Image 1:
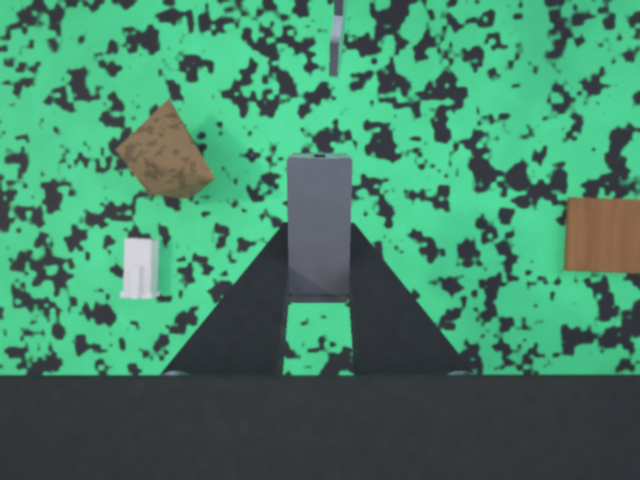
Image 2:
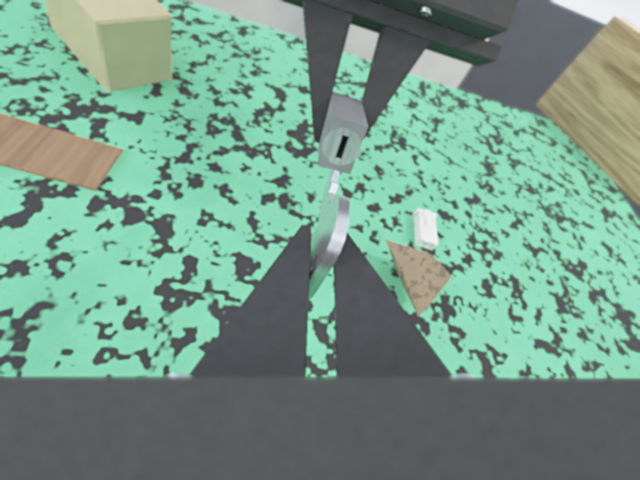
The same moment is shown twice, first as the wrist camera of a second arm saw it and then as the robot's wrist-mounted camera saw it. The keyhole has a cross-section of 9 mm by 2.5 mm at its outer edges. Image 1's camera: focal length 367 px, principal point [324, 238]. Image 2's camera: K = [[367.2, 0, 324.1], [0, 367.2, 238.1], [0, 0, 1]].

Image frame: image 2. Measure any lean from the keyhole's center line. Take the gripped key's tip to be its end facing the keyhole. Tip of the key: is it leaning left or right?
Right.

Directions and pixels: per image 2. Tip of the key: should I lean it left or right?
Left.
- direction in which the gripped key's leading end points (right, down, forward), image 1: [-0.10, 0.95, 0.28]

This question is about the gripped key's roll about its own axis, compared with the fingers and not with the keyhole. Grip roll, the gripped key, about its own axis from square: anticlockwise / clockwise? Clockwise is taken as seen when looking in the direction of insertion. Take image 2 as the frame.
clockwise

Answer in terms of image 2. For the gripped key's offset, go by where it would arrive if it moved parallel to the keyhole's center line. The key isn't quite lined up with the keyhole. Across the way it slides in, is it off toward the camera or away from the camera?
away

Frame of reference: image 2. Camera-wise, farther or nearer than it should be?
Farther
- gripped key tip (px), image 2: [332, 173]
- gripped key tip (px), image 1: [333, 76]
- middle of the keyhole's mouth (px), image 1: [319, 155]
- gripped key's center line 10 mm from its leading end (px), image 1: [338, 25]
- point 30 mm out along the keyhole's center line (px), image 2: [346, 188]

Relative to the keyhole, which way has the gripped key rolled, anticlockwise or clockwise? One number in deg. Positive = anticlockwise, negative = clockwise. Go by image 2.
-9

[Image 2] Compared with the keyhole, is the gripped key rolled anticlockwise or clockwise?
clockwise
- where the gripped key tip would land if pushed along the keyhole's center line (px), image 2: [331, 152]
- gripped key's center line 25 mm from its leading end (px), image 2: [327, 213]
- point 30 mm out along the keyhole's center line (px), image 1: [320, 2]
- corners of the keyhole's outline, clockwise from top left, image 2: [342, 134], [349, 136], [341, 158], [335, 157]
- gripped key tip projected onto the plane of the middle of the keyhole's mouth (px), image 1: [332, 155]

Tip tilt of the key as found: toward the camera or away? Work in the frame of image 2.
As found, the tip is tilted 2° away from the camera.

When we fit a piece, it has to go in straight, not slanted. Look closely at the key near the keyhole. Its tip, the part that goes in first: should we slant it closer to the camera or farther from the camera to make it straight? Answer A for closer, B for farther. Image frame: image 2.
A
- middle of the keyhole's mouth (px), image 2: [342, 147]

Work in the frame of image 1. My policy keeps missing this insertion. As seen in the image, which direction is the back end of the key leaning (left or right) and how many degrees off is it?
Right, 5 degrees
